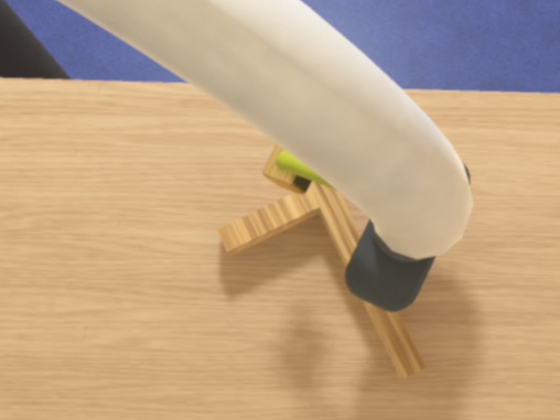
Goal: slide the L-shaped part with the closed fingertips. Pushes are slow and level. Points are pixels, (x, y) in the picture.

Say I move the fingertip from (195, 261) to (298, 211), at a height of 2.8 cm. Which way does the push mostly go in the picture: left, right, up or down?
right

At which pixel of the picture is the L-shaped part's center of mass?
(334, 258)

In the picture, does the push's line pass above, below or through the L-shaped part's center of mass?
Above it

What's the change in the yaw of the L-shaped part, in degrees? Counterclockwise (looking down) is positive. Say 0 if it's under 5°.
-24
